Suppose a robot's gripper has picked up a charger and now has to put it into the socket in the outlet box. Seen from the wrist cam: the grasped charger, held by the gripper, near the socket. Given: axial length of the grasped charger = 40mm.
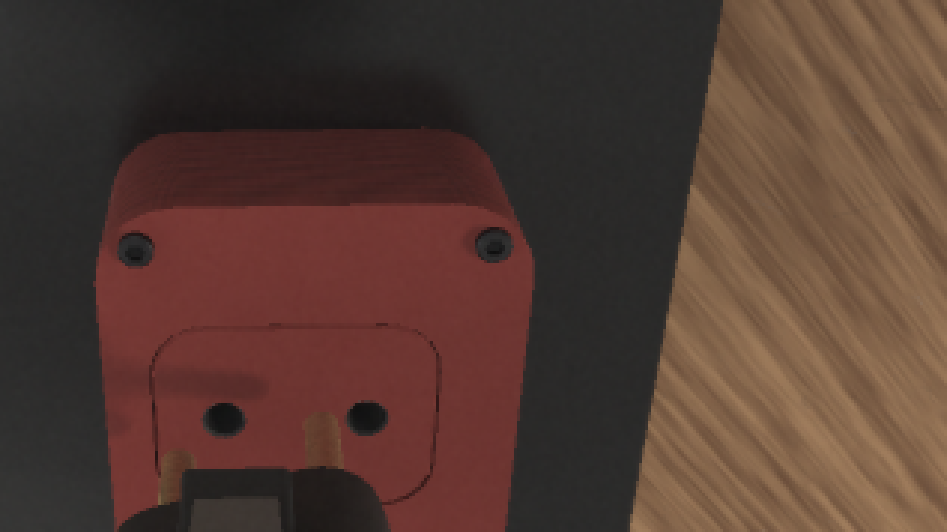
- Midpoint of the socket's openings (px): [295, 420]
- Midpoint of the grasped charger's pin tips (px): [249, 441]
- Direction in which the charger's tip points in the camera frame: [0.00, -0.44, 0.90]
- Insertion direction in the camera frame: [0.00, -0.45, 0.90]
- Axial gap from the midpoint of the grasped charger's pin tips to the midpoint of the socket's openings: 6.2 mm
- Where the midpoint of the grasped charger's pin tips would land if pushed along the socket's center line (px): [248, 411]
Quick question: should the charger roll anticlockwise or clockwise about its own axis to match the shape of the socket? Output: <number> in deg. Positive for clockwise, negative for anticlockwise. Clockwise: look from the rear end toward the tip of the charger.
17
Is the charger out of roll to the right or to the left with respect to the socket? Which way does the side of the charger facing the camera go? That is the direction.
Left
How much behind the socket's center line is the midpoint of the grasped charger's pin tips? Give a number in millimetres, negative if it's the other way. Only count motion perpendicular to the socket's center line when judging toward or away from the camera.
-1.7
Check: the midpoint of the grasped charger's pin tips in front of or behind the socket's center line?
In front
